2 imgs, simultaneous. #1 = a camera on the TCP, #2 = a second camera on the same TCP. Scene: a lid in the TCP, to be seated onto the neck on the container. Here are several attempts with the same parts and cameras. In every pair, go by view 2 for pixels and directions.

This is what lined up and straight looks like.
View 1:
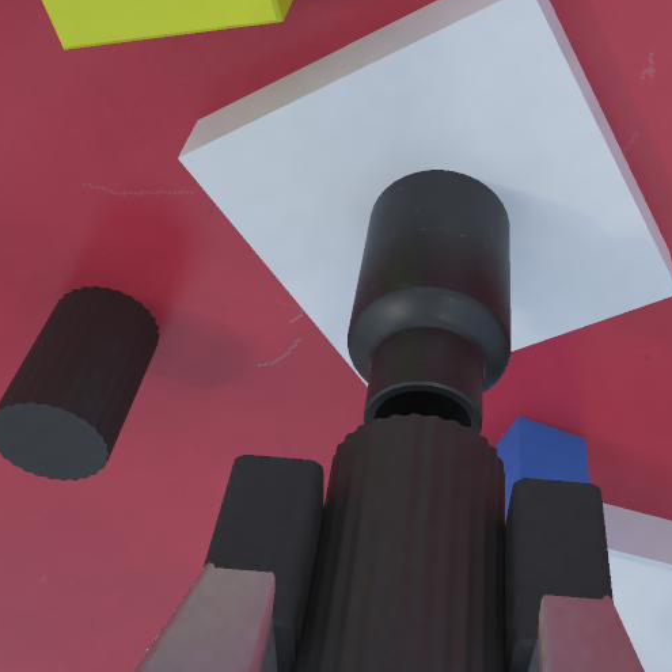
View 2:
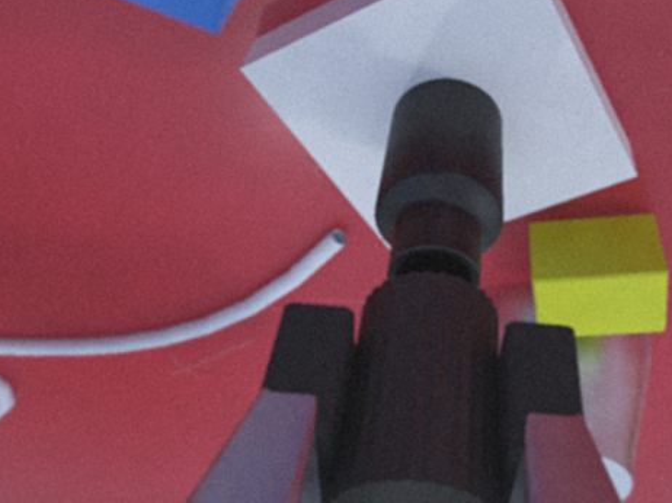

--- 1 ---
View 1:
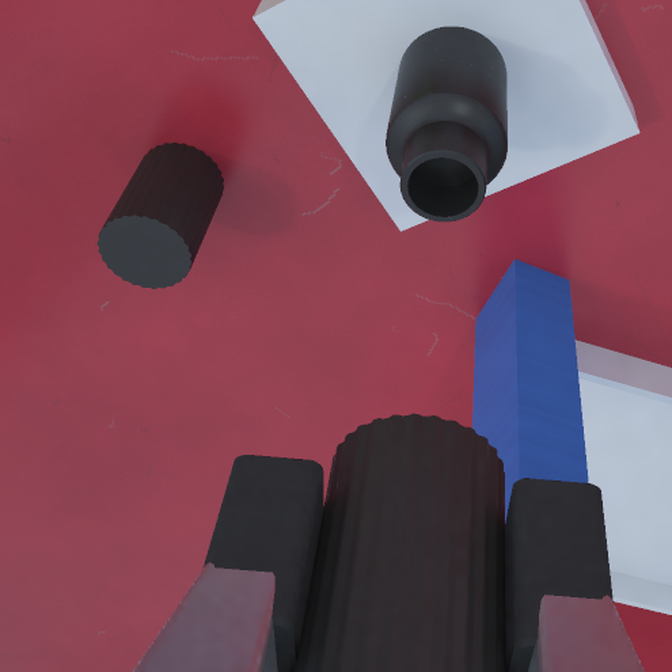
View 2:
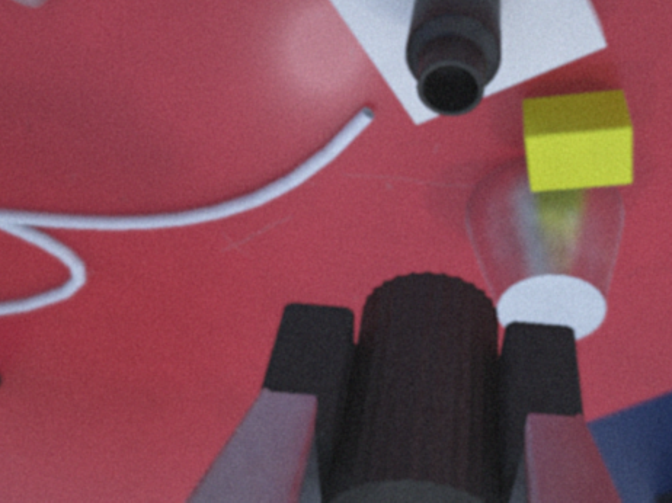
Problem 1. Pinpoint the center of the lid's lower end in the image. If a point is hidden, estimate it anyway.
(430, 317)

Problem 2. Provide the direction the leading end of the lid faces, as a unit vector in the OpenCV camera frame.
[0.04, -0.63, 0.78]

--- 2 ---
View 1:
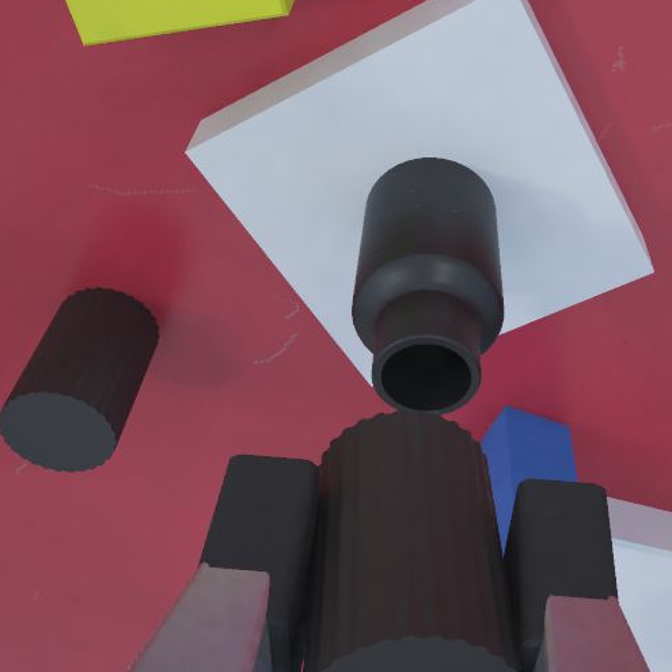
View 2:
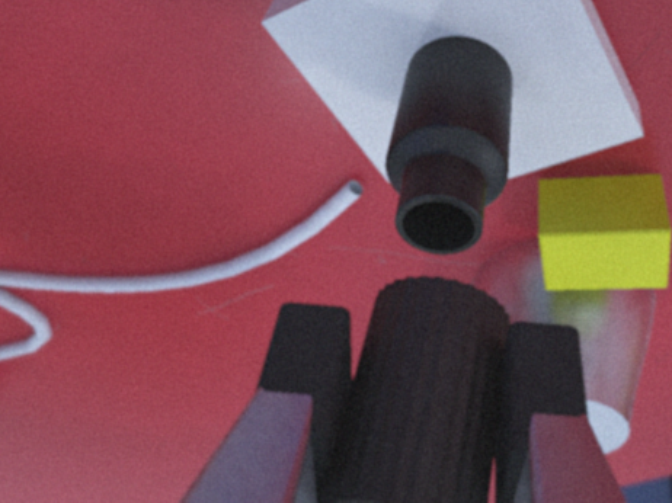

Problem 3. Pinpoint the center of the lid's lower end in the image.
(442, 314)

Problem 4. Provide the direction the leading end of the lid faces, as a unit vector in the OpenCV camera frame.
[0.16, -0.73, 0.67]
